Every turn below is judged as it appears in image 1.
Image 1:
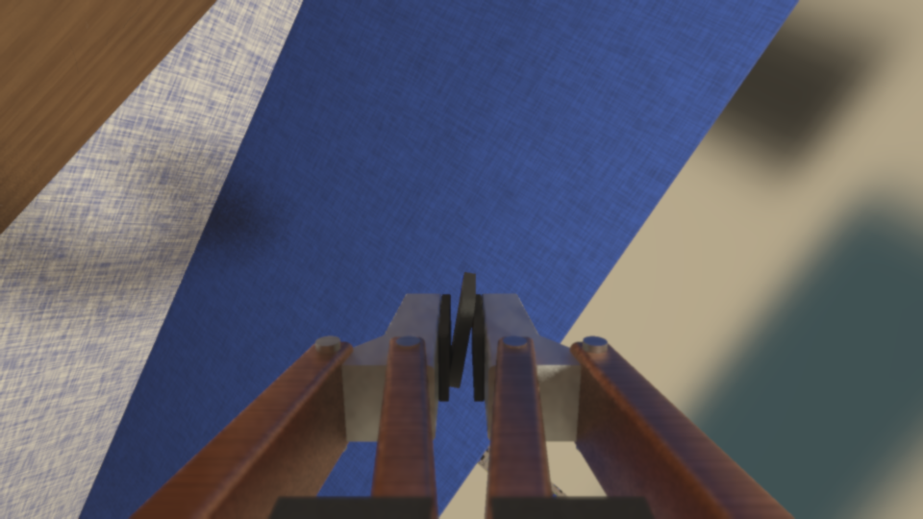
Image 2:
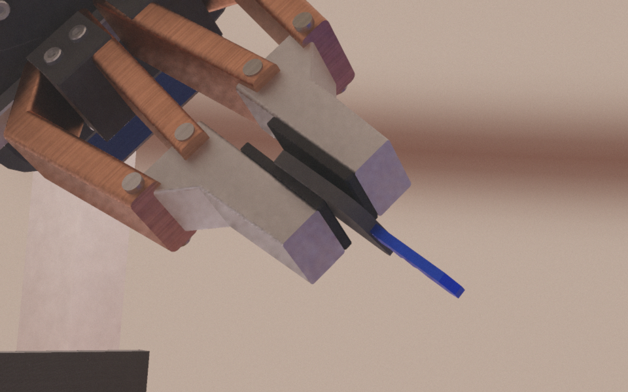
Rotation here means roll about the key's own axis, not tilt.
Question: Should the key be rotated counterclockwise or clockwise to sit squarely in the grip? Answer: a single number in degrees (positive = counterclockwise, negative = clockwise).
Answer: 9

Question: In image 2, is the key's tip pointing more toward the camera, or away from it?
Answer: toward
